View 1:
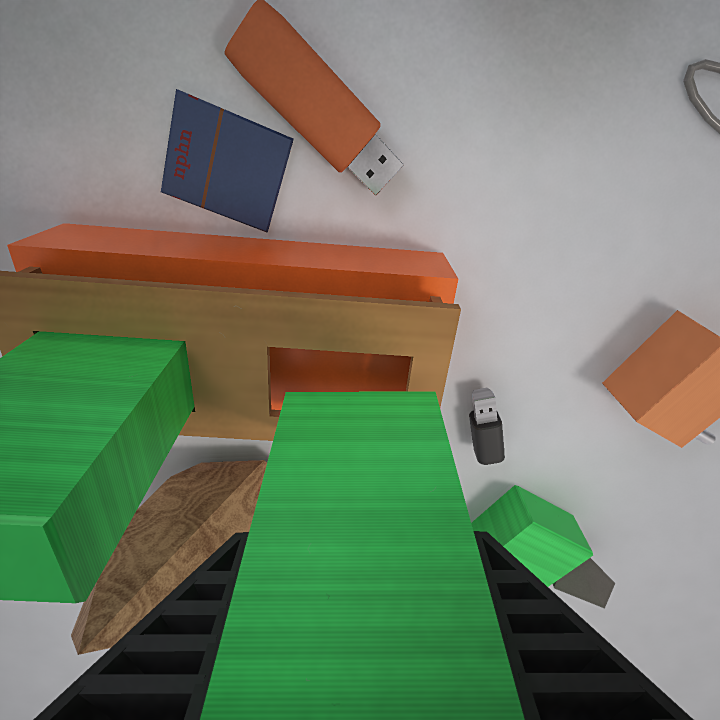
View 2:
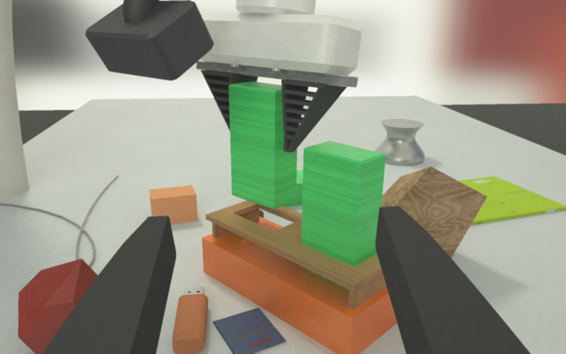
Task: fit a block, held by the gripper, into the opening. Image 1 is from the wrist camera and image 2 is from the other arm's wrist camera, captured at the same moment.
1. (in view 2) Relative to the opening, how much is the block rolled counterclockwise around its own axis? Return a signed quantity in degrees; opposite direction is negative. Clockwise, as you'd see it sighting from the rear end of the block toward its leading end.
5
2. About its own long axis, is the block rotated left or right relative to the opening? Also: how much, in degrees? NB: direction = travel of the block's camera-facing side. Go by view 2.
right, 5°
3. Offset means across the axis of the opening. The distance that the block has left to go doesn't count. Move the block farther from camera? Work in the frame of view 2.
No
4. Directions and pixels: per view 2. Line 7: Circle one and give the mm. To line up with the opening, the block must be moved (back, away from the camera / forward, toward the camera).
Forward, toward the camera, 8 mm
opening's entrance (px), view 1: [338, 387]
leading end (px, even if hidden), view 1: [360, 423]
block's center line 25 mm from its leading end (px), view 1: [361, 494]
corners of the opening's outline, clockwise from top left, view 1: [266, 346], [413, 356], [402, 424], [269, 416]
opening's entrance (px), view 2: [265, 216]
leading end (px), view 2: [263, 198]
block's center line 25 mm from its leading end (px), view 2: [263, 162]
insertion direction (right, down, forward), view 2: [-0.01, 0.95, 0.32]
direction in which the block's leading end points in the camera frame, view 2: [-0.01, 0.95, 0.32]
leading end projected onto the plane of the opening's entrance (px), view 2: [263, 211]
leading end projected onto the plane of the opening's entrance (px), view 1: [360, 402]
